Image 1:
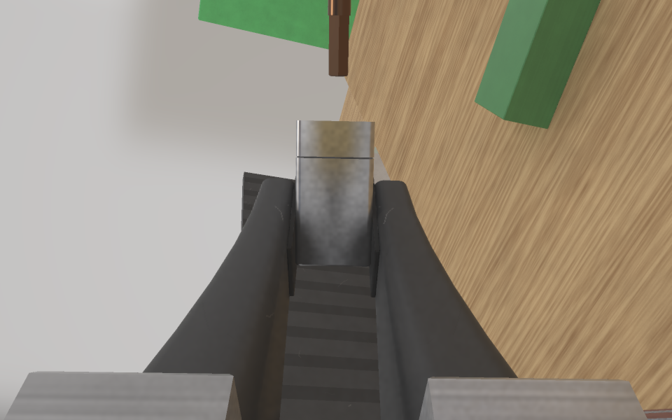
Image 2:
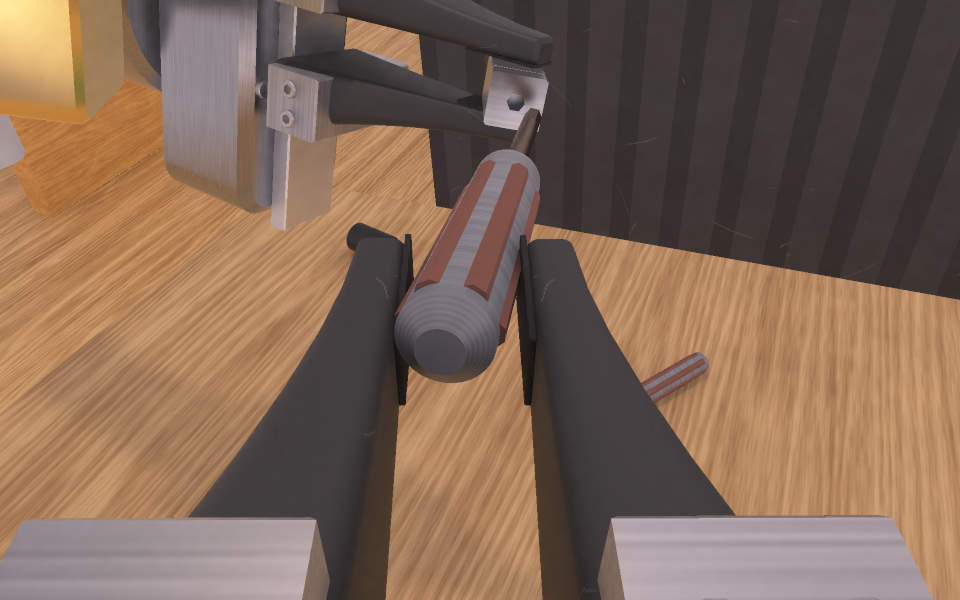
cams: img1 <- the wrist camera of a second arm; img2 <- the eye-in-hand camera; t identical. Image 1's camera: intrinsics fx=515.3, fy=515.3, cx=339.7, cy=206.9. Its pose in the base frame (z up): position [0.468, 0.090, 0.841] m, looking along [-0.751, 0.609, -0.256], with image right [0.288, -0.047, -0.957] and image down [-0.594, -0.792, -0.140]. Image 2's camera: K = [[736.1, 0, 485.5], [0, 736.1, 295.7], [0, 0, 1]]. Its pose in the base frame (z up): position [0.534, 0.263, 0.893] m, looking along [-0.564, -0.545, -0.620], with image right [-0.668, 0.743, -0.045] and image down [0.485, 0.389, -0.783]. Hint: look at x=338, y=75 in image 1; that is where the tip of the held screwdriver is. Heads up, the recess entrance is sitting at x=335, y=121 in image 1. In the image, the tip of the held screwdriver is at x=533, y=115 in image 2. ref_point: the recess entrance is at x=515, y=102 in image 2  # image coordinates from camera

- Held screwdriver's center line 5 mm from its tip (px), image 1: x=338, y=46
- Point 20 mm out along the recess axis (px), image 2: x=521, y=126
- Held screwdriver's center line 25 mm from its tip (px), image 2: x=521, y=145
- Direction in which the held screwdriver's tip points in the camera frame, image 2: [0.15, -0.45, 0.88]
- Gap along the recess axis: 8 mm
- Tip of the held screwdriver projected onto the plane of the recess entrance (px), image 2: x=530, y=106
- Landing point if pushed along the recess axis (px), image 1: x=337, y=121

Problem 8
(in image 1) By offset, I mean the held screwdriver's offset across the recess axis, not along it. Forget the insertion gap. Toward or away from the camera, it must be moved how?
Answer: Toward the camera

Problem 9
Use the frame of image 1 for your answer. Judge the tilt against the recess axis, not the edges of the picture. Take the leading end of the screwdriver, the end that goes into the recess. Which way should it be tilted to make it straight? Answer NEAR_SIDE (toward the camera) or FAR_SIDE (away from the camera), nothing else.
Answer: NEAR_SIDE

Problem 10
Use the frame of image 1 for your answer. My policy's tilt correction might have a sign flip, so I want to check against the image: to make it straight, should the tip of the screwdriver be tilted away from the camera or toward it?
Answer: The tip should be tilted toward the camera.

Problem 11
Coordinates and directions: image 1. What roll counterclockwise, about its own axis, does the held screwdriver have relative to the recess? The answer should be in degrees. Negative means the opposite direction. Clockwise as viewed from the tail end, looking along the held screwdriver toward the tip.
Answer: -0.7
